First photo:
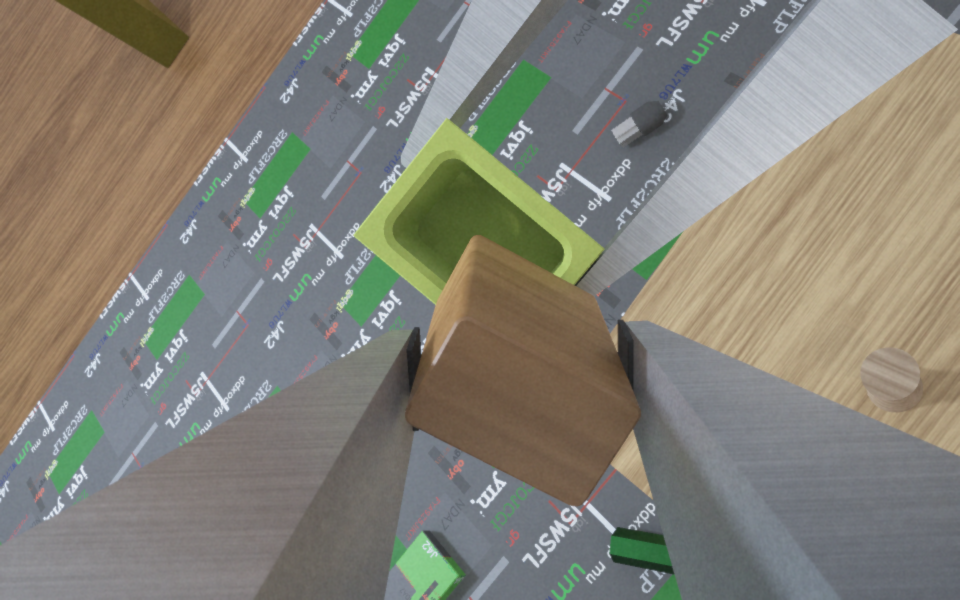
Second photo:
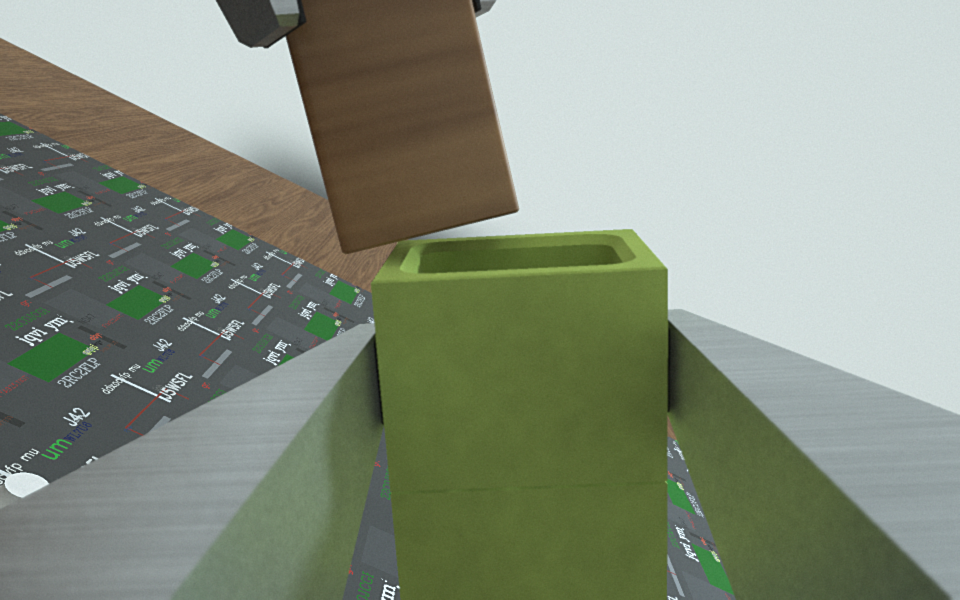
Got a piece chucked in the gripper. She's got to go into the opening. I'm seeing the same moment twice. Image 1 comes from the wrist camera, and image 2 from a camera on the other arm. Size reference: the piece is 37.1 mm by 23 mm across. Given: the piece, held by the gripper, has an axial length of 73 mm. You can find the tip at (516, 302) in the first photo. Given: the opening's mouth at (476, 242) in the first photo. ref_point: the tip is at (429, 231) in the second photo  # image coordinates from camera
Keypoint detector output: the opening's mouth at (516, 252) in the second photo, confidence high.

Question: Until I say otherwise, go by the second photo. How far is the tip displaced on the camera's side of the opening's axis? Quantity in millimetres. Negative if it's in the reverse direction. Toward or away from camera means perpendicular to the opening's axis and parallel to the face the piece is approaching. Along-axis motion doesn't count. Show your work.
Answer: Tip at (429, 231), opening at (516, 252)
Gap along the axis ≈ 4.3 mm
Pushed straight in, it lands at (430, 251)
Its miss has a component of 5.8 px away from the camera
Scale that way ≈ 0.94 px/mm
Offset = 5.8 / 0.94 = 6.2 mm
Answer: -6.2
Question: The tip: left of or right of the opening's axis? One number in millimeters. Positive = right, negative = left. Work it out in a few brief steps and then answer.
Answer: Tip at (429, 231), opening at (516, 252)
Gap along the axis ≈ 4.3 mm
Pushed straight in, it lands at (430, 251)
Its miss has a component of 85.6 px left
Scale that way ≈ 4.72 px/mm
Offset = 85.6 / 4.72 = 18.1 mm
Answer: -18.1
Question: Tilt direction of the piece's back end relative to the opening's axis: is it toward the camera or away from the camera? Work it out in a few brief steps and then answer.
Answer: If it were straight, the piece would be seen about 80° from end-on
It's seen about 87° from end-on
Its back end leans 87 - 80 = 7° away from the camera, so its tip points toward the camera
Answer: Away
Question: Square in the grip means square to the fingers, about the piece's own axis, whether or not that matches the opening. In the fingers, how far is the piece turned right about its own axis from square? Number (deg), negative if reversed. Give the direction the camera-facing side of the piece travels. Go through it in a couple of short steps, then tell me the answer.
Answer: Across its tip, its midline runs from (346, 251) to (509, 211)
Square in the fingers, that would run from (358, 251) to (491, 214)
So it's rolled about 31° left
Answer: -31
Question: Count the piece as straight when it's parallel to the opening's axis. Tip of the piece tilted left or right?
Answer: Right
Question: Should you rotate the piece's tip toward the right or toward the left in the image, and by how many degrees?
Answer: Toward the left, 10°
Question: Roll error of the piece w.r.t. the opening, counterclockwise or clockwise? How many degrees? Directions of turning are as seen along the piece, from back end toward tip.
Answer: 10° counterclockwise
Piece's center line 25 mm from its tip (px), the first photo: (517, 331)
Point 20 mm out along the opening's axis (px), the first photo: (468, 242)
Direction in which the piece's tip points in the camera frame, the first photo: [0.03, -0.27, 0.96]
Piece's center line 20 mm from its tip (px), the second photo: (406, 139)
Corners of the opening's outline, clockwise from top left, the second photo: (421, 244), (610, 234), (629, 261), (407, 272)
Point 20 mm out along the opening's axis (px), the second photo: (511, 155)
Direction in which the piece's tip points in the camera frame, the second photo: [0.23, 0.96, 0.14]
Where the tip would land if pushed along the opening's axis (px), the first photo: (517, 301)
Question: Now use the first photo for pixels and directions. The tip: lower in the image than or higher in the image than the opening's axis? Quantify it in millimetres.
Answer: 15.8 mm lower
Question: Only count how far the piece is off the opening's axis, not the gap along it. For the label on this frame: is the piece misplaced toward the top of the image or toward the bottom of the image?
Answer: Bottom
